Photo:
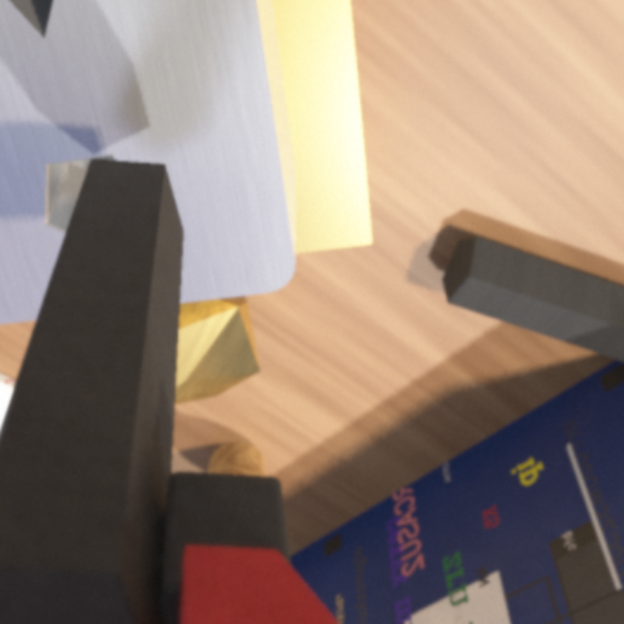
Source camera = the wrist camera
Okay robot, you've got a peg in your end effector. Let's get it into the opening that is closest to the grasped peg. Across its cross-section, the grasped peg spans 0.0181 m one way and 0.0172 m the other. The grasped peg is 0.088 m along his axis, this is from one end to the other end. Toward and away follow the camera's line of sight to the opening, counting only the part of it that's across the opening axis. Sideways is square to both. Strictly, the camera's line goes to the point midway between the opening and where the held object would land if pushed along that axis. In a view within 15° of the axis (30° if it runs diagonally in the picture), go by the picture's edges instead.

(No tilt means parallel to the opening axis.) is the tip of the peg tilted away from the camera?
yes
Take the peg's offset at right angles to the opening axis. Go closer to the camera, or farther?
Farther.
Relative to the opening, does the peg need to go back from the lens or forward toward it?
Back from the lens, 12.5 mm.
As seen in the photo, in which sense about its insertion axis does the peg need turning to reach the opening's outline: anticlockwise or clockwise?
anticlockwise
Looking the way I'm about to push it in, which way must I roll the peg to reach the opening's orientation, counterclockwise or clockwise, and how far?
Counterclockwise, 15°.
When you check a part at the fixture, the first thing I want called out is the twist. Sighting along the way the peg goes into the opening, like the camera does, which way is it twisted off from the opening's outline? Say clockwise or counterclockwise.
clockwise
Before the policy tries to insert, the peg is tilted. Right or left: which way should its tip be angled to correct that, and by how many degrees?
Right, 2 degrees
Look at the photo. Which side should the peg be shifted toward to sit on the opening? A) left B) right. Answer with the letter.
A
